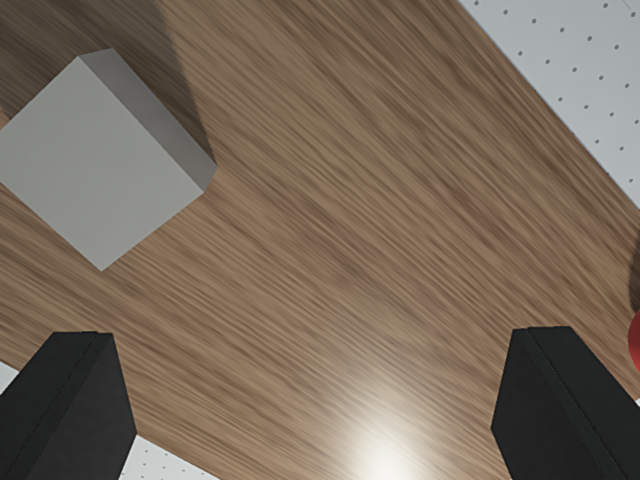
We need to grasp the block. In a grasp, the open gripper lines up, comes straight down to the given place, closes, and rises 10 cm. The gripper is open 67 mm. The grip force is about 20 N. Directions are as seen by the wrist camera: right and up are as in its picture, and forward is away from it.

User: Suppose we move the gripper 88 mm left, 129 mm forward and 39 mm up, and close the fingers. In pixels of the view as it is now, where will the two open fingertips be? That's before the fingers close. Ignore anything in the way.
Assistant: (50, 210) and (198, 209)

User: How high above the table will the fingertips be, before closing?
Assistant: 17 mm

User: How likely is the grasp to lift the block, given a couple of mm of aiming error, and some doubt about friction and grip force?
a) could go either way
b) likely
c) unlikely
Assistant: c

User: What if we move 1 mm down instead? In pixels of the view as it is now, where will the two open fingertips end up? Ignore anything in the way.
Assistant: (126, 388) and (499, 383)

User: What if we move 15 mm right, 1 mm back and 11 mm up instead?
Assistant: (211, 323) and (587, 319)

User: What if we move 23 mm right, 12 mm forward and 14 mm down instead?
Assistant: (264, 433) and (589, 429)

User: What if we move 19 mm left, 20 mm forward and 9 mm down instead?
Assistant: (79, 398) and (382, 394)
